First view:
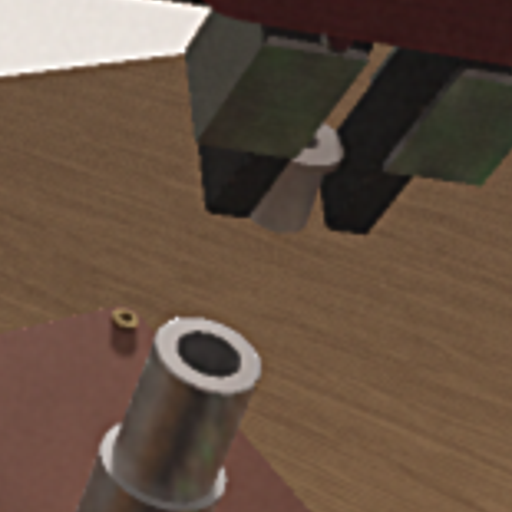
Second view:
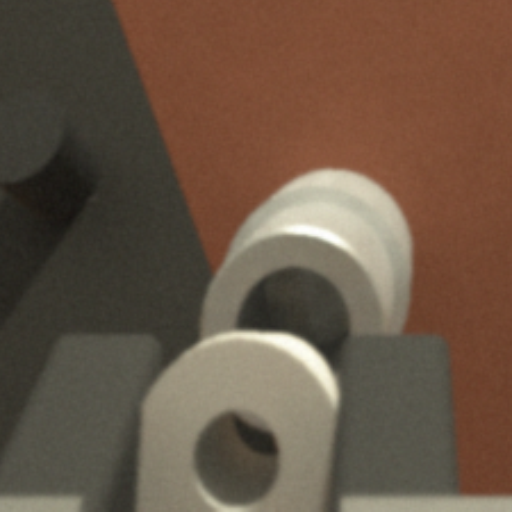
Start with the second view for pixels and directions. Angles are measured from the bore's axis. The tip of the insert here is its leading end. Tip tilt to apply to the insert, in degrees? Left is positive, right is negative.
+1.8°
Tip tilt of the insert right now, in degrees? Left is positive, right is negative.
-1.8°
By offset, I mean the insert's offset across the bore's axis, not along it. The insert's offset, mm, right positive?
1.5 mm
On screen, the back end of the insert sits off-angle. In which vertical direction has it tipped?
Up
